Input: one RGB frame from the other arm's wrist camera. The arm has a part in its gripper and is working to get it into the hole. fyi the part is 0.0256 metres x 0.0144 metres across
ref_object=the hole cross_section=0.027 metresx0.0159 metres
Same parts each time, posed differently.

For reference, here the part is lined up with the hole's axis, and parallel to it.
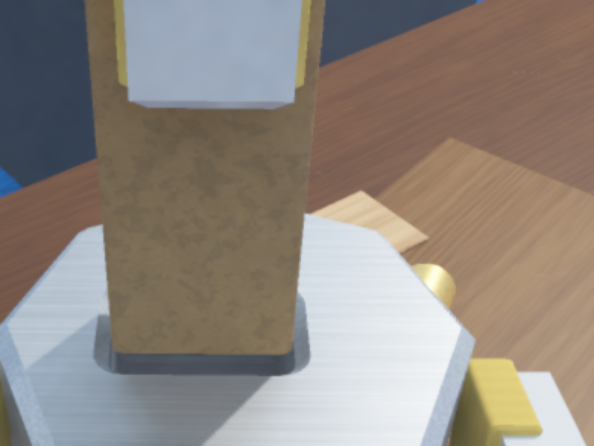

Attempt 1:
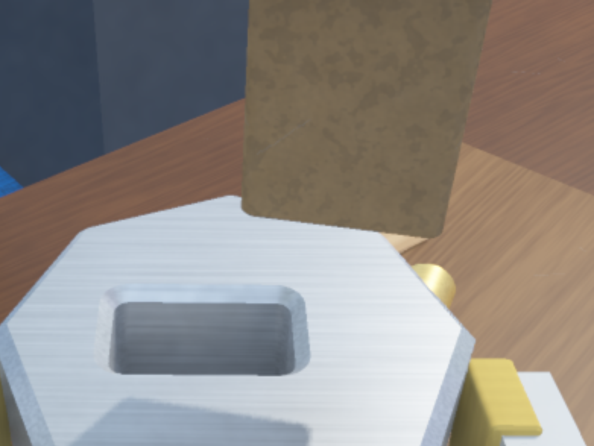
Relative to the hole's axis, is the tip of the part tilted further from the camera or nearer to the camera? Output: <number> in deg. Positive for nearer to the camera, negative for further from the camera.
0
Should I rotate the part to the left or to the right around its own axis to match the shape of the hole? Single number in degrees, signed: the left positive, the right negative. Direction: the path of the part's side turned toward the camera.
-11
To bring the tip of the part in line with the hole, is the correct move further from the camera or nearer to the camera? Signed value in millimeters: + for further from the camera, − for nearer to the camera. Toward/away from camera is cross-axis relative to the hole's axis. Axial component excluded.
-1.8
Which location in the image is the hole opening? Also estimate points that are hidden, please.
(202, 327)

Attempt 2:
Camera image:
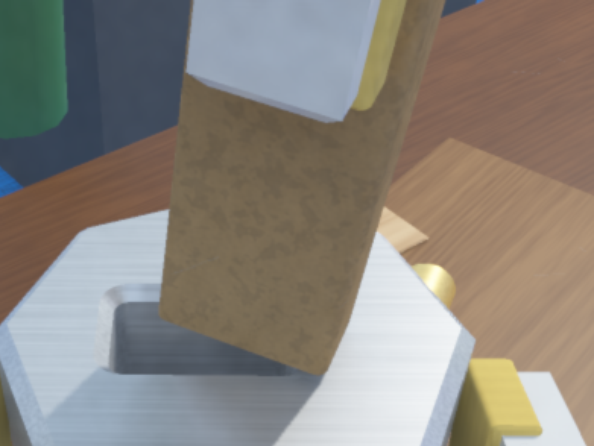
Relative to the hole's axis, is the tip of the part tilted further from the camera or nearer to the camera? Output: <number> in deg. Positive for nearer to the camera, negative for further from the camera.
-2
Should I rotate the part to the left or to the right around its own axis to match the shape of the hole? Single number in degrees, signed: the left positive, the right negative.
-22
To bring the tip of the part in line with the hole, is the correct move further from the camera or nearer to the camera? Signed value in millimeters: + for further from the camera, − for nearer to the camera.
0.0
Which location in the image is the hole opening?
(202, 327)

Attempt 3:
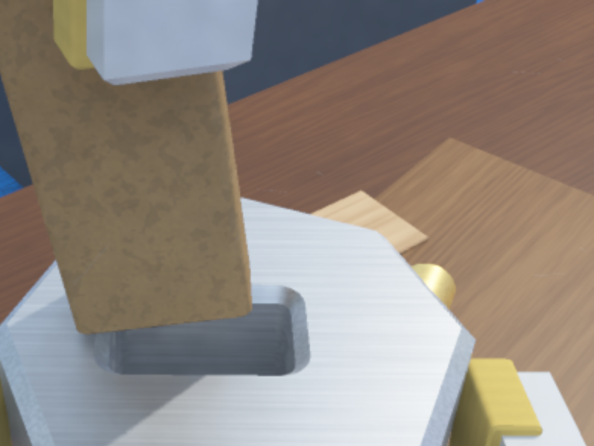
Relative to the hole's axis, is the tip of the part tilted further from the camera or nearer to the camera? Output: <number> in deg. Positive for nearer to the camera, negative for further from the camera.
4
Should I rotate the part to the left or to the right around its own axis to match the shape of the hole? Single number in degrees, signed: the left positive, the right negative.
0
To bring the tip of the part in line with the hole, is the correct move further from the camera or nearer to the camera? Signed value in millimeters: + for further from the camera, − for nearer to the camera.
-4.0
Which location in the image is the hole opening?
(202, 327)

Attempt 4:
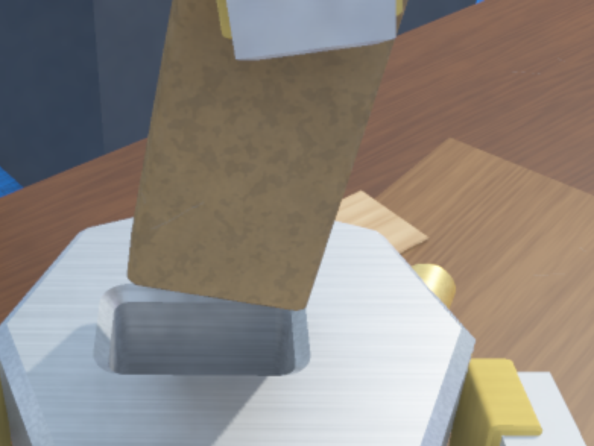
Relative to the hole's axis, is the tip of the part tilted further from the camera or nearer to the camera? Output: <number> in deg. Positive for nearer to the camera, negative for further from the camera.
5
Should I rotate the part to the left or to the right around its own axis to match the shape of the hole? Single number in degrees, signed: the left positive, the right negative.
0
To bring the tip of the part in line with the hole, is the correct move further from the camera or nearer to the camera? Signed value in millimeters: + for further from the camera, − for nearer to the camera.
-3.3
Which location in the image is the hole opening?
(202, 327)

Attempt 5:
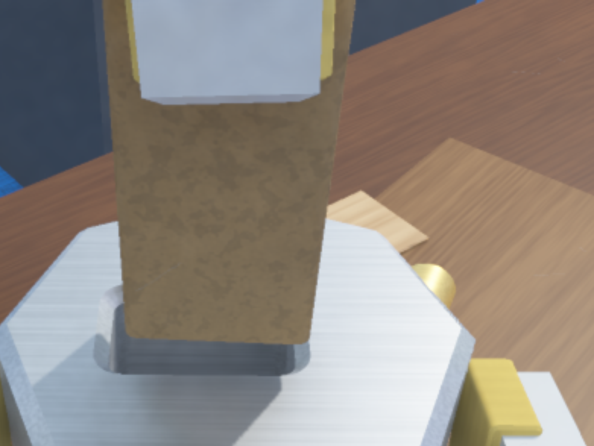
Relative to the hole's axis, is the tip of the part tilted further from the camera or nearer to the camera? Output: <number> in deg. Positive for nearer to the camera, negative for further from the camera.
-4
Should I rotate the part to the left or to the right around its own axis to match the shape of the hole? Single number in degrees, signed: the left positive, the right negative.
-2
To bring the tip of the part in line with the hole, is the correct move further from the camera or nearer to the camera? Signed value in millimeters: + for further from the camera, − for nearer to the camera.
1.2
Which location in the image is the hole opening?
(202, 327)

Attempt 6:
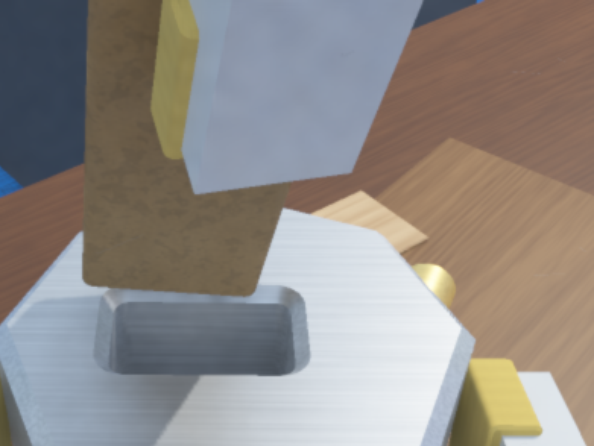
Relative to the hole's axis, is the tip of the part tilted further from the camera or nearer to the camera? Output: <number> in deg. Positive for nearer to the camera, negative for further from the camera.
-20
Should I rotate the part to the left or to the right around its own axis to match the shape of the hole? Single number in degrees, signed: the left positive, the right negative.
1
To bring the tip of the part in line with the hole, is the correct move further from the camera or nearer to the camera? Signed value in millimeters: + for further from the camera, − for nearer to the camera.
-9.9
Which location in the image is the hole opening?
(202, 327)

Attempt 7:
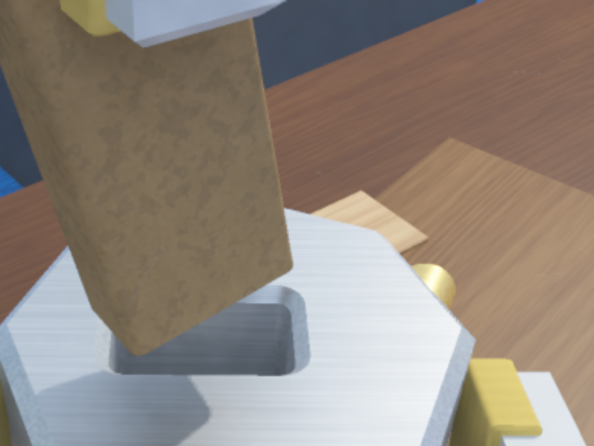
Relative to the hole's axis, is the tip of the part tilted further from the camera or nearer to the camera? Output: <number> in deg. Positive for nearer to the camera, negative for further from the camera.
-2
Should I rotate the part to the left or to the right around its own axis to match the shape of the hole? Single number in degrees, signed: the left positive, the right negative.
32
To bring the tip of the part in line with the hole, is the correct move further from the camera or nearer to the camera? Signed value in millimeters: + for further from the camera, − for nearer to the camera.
4.1
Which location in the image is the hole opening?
(202, 327)
